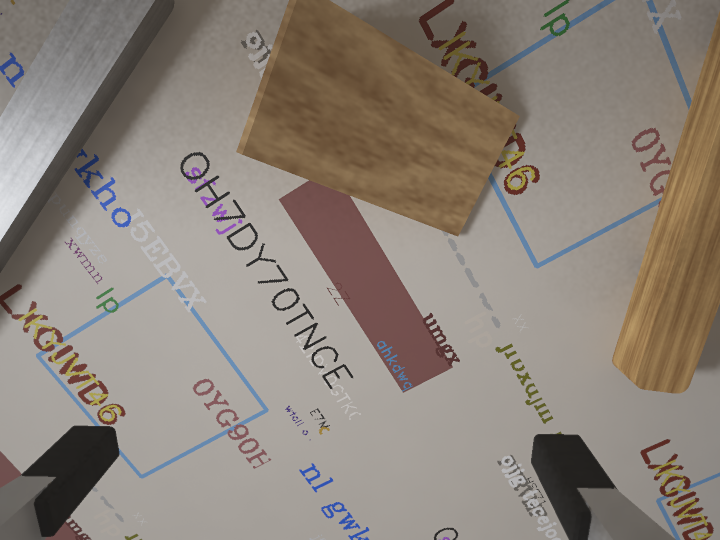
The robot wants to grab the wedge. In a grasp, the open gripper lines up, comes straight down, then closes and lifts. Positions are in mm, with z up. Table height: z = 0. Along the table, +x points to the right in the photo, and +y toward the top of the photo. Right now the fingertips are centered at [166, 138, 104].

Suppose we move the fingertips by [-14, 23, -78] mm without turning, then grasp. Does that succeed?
No
